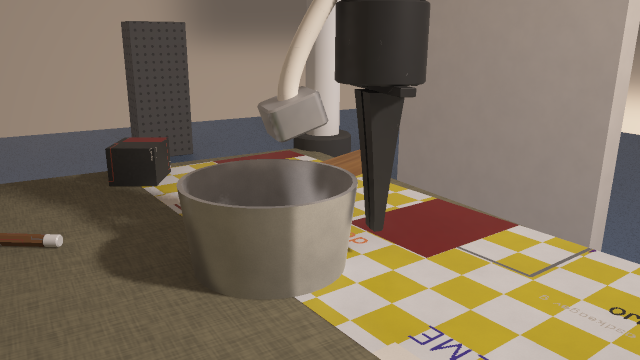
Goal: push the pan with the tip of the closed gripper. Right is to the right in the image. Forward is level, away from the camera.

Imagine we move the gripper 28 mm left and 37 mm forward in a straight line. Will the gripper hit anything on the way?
Yes.
